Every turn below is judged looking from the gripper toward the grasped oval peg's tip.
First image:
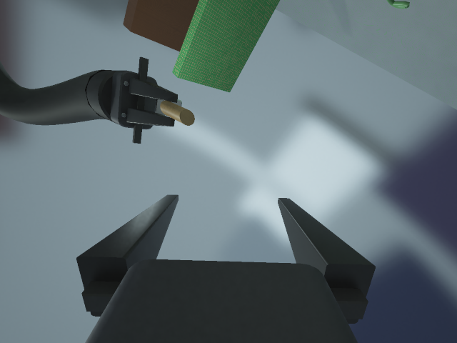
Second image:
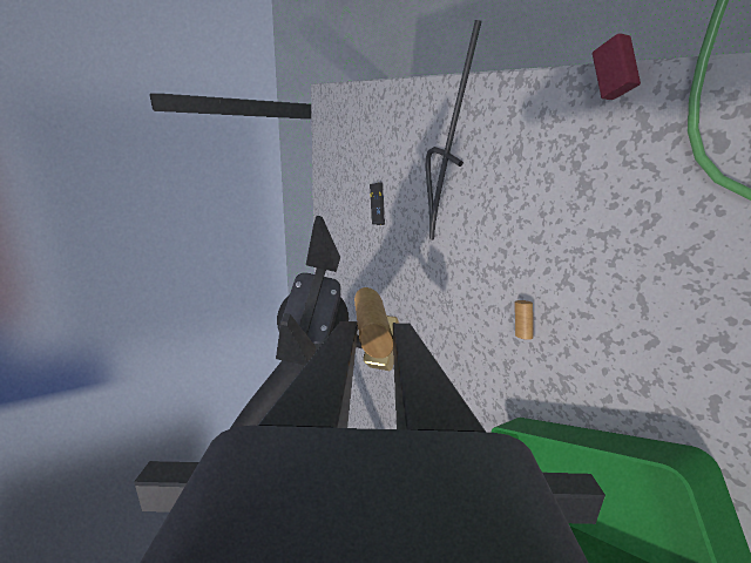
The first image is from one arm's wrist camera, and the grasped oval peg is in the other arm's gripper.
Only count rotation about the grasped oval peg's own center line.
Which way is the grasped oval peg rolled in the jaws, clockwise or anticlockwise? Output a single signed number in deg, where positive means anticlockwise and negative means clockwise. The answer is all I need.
25.5
